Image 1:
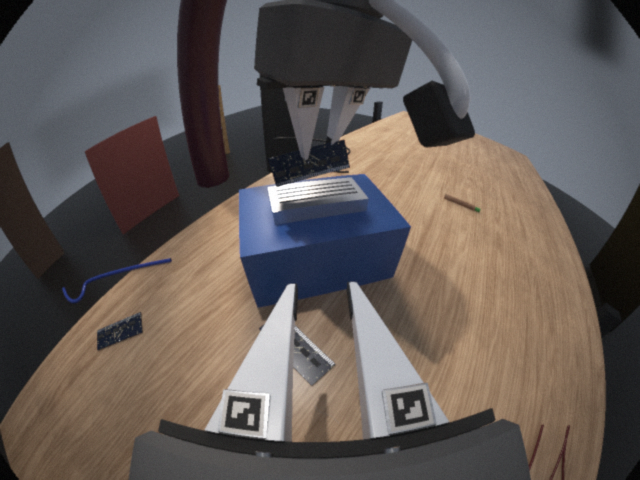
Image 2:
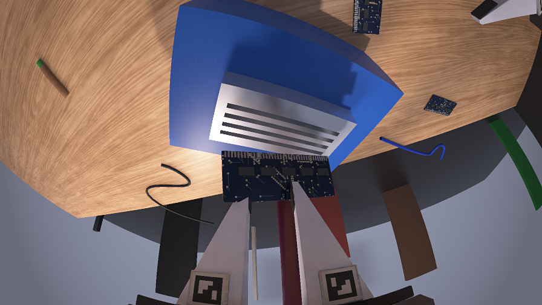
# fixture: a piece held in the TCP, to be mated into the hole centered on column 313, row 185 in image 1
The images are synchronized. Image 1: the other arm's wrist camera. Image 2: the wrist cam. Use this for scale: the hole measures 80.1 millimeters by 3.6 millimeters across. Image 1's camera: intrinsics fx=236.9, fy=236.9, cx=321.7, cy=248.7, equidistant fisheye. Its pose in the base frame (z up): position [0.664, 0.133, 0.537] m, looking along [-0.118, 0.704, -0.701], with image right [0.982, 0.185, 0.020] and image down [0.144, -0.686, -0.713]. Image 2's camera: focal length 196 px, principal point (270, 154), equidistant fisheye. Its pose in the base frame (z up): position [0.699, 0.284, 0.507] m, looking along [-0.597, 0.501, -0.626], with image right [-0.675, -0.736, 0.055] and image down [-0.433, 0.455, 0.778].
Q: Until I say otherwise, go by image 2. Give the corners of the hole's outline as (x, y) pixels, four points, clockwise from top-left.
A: (220, 129), (323, 152), (321, 155), (219, 133)
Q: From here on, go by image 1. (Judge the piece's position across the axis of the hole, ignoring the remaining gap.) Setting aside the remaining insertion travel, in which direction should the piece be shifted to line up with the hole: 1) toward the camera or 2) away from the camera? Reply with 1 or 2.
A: 2
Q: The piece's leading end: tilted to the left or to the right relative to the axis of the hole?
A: right
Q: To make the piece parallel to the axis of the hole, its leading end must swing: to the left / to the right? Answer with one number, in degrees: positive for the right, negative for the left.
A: -13
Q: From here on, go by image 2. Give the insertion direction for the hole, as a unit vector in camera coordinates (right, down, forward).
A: [-0.06, -0.78, 0.63]
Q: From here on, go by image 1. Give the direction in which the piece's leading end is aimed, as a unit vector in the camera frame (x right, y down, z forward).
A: [0.21, 0.84, 0.50]
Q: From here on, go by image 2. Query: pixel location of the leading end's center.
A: (281, 153)
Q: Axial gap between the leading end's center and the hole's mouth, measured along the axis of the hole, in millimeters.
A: 12.8 mm
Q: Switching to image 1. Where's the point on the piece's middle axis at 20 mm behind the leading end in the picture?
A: (309, 158)
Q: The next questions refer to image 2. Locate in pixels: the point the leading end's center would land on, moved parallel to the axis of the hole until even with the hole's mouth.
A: (279, 139)
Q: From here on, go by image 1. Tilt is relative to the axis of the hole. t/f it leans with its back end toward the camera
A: false
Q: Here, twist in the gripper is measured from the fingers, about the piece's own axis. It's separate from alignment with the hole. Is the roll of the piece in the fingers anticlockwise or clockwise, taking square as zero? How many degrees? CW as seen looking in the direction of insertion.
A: clockwise, 23°
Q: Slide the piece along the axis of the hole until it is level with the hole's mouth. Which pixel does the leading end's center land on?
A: (313, 187)
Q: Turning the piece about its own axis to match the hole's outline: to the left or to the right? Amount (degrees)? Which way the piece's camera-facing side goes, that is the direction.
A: right, 1°
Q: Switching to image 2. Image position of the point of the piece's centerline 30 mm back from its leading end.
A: (286, 199)
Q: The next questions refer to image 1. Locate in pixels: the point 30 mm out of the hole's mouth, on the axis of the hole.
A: (313, 159)
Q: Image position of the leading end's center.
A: (313, 176)
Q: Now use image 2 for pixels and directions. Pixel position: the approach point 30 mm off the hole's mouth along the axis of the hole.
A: (279, 179)
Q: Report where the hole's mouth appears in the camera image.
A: (275, 143)
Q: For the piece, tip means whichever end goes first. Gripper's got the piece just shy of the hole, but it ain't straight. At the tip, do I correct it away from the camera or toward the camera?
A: Away
